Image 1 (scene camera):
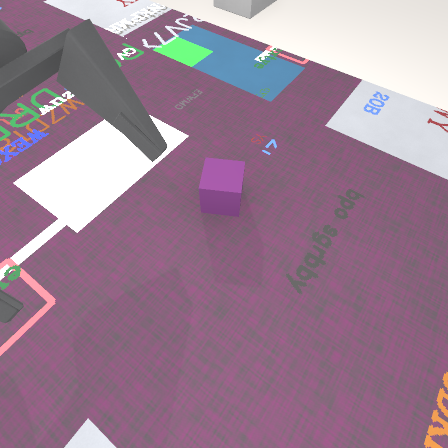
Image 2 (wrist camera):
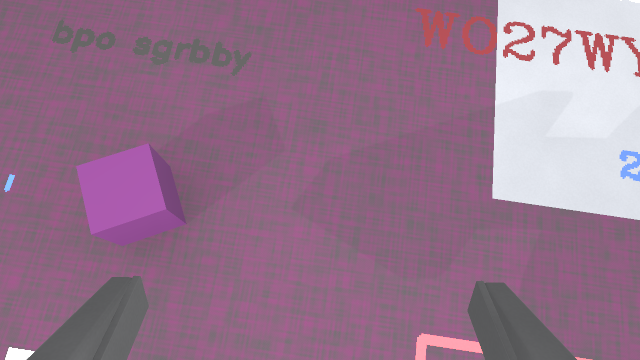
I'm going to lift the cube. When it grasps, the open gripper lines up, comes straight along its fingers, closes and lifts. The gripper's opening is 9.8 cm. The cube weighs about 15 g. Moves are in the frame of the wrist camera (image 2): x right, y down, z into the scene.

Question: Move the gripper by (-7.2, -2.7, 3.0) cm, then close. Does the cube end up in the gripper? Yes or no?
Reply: Yes
